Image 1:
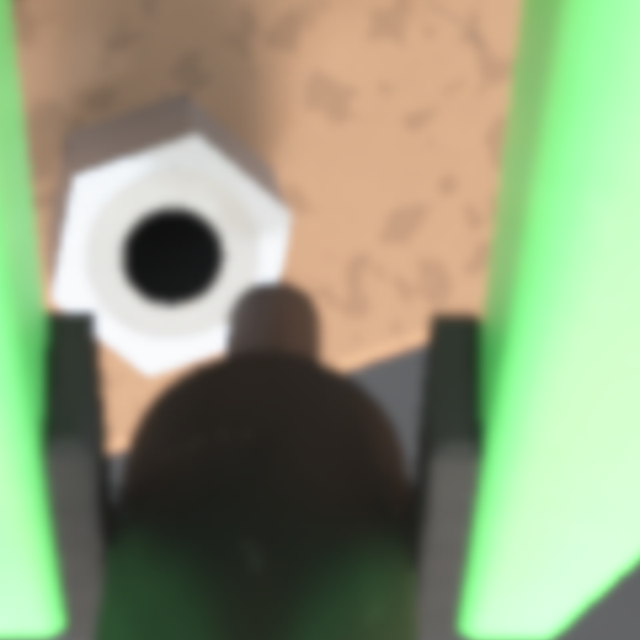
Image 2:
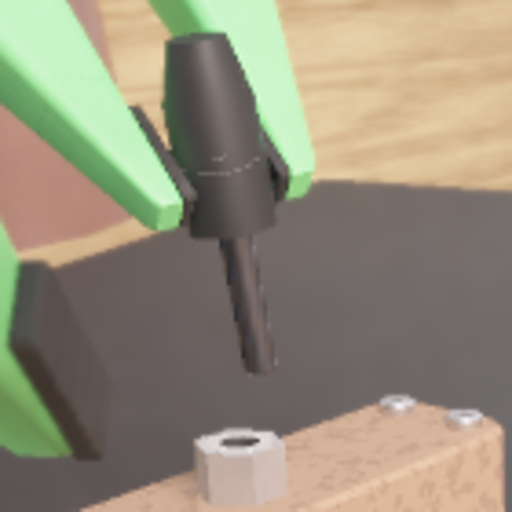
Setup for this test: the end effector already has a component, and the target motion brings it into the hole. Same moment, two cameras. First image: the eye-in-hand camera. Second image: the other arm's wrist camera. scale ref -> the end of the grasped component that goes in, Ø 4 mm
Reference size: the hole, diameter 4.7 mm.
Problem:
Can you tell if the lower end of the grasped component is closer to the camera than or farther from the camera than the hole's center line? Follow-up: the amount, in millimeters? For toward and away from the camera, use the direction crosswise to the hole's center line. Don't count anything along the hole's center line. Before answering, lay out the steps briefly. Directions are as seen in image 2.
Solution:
Image 2: leading end at x=262, y=372, hole at x=239, y=442
Image 1: leading end at x=274, y=320, hole at x=172, y=256
Let g be the gap along the axis, d the offset away from image 2's camera, and s the offset to the right in image 2
s ≈ 3.2 mm
In image 2 it looks 8.3 mm out along the axis: 0.95 g + 0.3 d = 8.3
In image 1 it looks 3.6 mm out along the axis: 0.33 g - 0.71 d + 0.62 s = 3.6
Solving: g = 8.2 mm, d = 1.6 mm
Answer: farther, 1.6 mm
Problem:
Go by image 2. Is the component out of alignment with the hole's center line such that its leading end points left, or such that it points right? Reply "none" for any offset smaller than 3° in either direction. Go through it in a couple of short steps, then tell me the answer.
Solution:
Leading end at x=262, y=372
30 mm back along its center line: x=213, y=124
If it were straight, that would be at x=246, y=119
The difference has a component of 33.4 px left
At about 8.93 px/mm, that's 33.4 / 8.93 = 3.7 mm
Its tail end leans asin(3.7 / 30) = 7° that way, so its leading end points right
Answer: right
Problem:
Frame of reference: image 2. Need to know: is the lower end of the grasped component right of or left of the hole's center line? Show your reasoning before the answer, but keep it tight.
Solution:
Leading end at x=262, y=372, hole at x=239, y=442
Gap along the axis ≈ 8.3 mm
Pushed straight in, it lands at x=266, y=437
Its miss has a component of 26.9 px right
Scale that way ≈ 8.36 px/mm
Offset = 26.9 / 8.36 = 3.2 mm
Answer: right
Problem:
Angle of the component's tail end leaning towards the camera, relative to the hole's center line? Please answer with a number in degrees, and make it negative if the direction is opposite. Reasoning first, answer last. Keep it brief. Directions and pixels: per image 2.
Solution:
If it were straight, the component would be seen about 75° from end-on
It's seen about 72° from end-on
Its tail end leans 75 - 72 = 3° closer to the camera, so its leading end points farther from the camera
Answer: +3
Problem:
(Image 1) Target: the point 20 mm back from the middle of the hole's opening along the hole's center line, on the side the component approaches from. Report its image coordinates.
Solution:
x=218, y=426
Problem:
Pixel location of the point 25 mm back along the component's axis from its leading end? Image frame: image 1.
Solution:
x=261, y=564
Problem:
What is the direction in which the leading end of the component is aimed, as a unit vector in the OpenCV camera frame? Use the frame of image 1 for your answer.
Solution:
[0.00, -0.47, 0.88]
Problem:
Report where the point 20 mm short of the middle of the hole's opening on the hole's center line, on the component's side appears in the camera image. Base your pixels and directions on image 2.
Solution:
x=228, y=279
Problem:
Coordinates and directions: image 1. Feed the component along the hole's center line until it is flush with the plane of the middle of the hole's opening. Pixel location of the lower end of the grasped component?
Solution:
x=252, y=257
